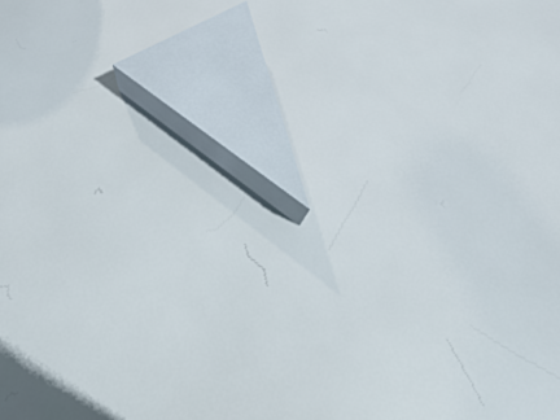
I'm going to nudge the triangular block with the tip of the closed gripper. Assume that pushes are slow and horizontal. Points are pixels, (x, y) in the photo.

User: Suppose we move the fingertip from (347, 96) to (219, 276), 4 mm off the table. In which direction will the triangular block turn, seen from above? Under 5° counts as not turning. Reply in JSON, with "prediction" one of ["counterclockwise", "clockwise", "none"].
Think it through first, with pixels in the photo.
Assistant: In the photo, it goes mostly down.
The center of mass is at (218, 96). Projected to the push's height, it's at (218, 103).
The push's line passes right of the center of mass.
Pushing down, right of the center of mass, turns it clockwise.
Answer: {"prediction": "clockwise"}
